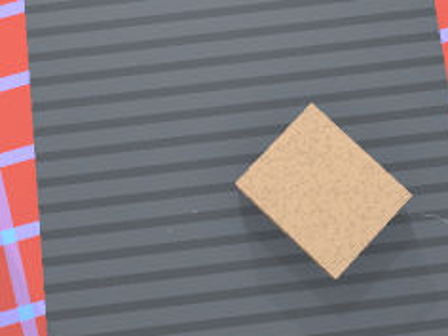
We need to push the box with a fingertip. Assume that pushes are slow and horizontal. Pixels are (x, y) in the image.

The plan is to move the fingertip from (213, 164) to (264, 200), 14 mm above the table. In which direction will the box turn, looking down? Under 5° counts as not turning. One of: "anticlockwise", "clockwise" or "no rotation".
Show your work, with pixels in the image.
In the image, it goes mostly right.
The center of mass is at (321, 191).
The push's line passes below the center of mass.
Pushing right, below the center of mass, turns it counterclockwise.
Answer: anticlockwise
